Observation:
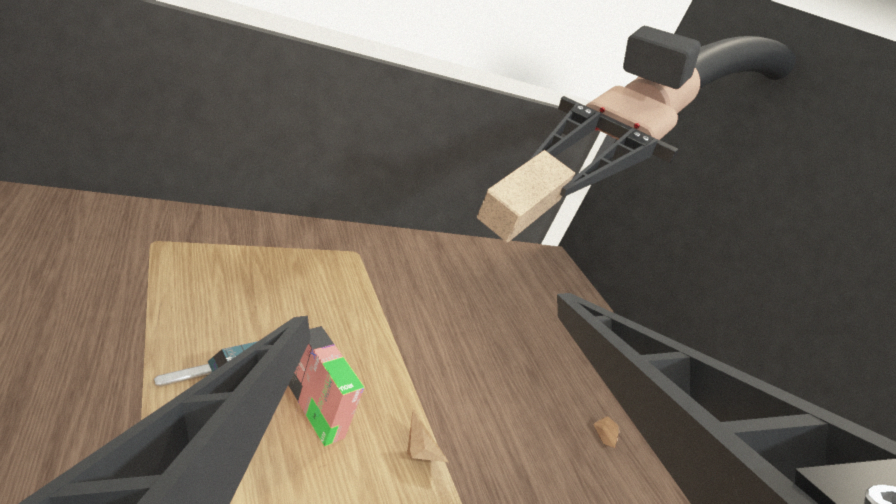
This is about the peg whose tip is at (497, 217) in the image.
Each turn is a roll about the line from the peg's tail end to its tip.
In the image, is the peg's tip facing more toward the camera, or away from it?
toward

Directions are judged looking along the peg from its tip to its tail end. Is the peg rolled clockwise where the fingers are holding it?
yes
